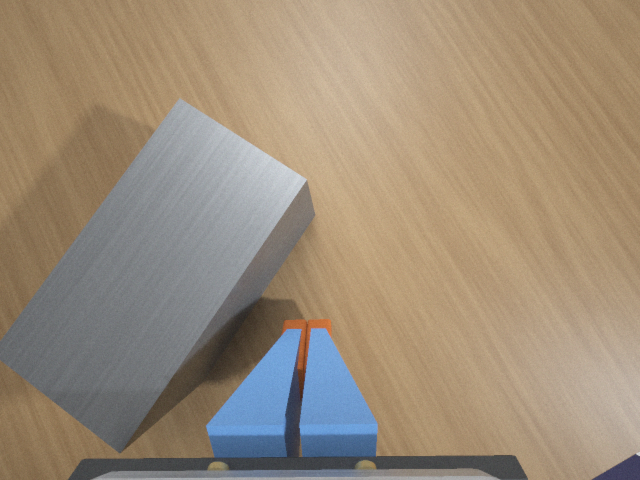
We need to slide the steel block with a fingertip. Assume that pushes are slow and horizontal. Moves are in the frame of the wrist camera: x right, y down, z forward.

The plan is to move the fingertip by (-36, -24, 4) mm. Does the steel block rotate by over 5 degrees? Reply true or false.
false

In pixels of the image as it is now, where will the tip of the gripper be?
(229, 278)

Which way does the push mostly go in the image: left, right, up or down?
left

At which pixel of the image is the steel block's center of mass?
(193, 267)

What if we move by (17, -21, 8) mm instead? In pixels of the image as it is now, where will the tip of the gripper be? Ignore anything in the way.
(346, 283)

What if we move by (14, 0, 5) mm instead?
(338, 331)

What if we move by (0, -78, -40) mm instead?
(303, 121)

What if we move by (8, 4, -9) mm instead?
(325, 351)
